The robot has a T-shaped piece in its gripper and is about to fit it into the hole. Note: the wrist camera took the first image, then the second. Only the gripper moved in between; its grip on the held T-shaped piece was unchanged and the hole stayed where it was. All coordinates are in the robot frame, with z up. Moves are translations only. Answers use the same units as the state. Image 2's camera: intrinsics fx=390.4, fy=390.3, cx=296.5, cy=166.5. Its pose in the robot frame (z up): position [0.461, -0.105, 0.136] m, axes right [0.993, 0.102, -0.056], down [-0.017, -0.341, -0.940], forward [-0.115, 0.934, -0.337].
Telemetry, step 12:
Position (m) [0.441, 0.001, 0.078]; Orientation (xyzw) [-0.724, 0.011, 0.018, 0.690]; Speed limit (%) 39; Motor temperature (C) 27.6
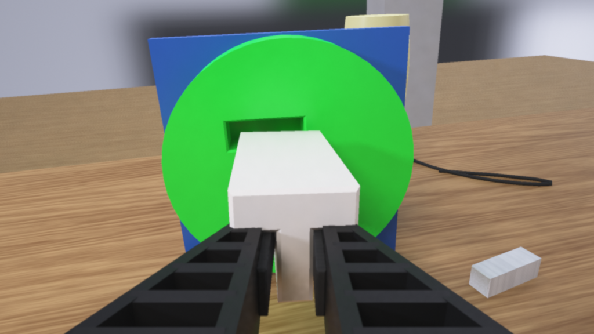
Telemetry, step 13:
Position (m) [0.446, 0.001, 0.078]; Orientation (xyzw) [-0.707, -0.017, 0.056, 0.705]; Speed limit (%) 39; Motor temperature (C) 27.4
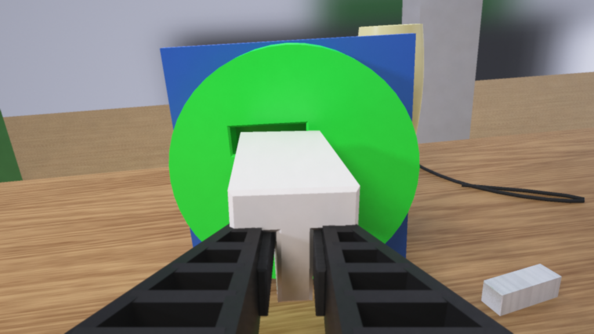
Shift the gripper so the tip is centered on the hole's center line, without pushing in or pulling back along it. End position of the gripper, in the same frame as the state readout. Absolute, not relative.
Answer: [0.441, 0.000, 0.078]
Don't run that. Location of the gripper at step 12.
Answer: [0.441, 0.001, 0.078]
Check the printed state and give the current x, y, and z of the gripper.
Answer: [0.446, 0.001, 0.078]
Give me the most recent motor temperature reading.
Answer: 27.4 C
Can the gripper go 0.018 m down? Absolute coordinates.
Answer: [0.446, 0.001, 0.060]
